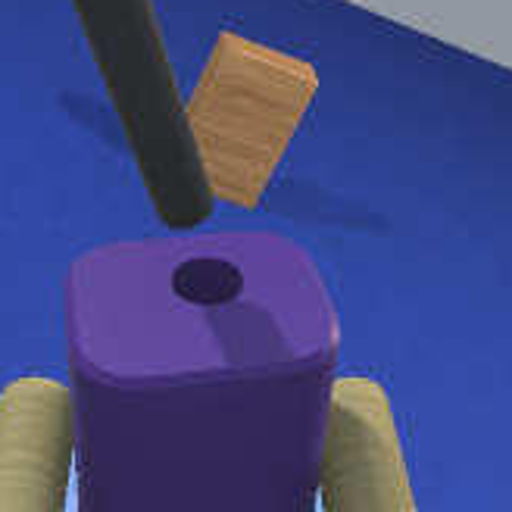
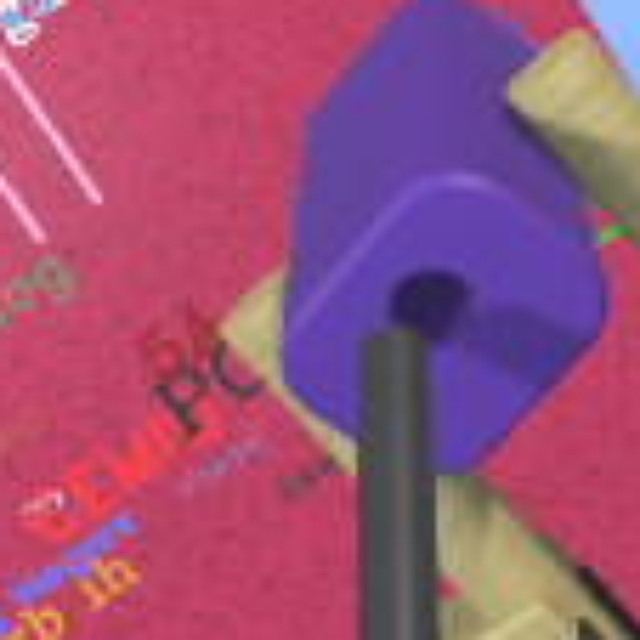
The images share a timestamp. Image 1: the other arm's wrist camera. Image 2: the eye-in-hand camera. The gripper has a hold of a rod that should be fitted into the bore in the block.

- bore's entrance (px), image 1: (207, 280)
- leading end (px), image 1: (185, 205)
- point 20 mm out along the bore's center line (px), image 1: (213, 144)
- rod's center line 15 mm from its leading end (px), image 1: (155, 122)
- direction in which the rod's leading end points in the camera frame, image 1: [0.21, 0.60, 0.77]
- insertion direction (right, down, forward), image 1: [-0.02, 0.81, 0.59]
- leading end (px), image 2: (393, 351)
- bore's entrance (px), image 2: (432, 309)
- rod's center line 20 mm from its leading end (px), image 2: (396, 514)
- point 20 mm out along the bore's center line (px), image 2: (437, 401)
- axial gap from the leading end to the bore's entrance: 9.6 mm
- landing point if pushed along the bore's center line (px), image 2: (393, 309)
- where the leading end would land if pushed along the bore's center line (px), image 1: (183, 266)
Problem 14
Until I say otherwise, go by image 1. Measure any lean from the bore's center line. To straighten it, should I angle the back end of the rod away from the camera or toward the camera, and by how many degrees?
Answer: Away from the camera, 16 degrees
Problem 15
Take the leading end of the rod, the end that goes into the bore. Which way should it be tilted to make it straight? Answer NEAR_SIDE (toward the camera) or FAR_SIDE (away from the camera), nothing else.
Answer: NEAR_SIDE
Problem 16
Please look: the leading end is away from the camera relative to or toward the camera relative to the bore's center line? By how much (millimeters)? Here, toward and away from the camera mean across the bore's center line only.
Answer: away, 2.6 mm
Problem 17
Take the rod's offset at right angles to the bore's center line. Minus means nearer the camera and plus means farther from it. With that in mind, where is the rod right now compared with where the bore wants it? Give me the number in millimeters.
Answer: +2.6 mm
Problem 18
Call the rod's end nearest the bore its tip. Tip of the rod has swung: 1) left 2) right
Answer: 2
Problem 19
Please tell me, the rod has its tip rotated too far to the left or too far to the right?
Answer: Too far to the right.
